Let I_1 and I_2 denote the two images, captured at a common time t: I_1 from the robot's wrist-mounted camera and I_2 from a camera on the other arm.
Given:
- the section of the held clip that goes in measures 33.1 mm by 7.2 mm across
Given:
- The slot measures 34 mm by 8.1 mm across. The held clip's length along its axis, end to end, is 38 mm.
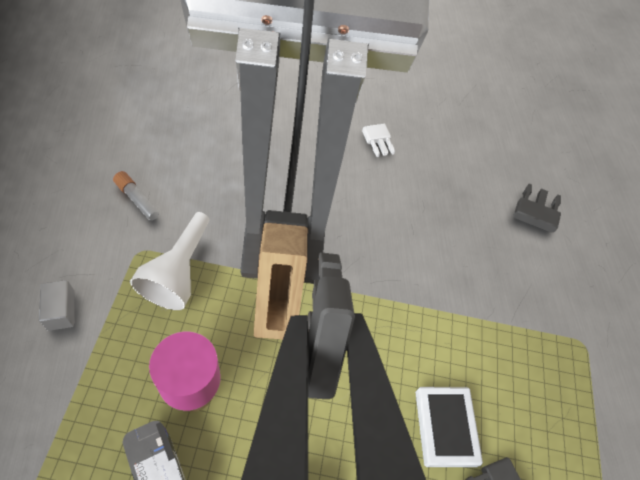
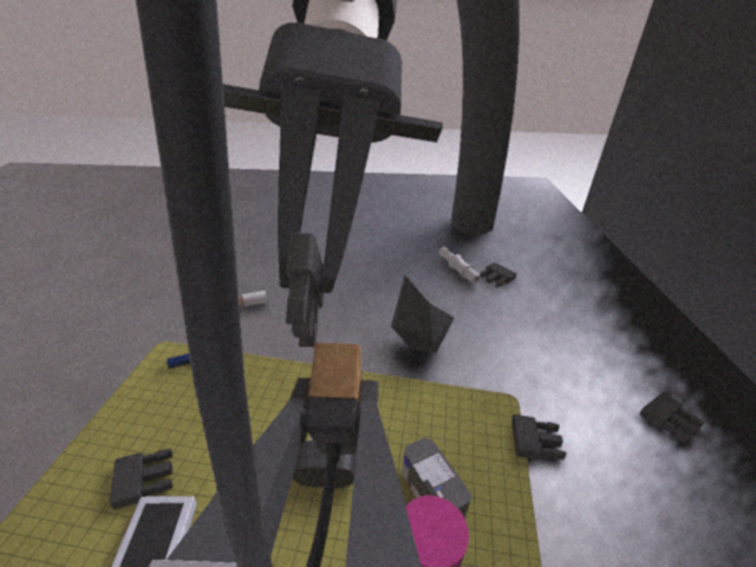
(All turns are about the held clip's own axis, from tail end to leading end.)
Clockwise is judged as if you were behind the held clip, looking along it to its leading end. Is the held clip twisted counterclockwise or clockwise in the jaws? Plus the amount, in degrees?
clockwise, 11 degrees
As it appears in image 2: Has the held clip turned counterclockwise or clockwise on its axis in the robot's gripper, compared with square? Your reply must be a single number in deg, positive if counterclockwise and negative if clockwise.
+11
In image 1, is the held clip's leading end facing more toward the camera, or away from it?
away
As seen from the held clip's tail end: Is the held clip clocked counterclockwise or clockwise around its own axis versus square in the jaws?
clockwise
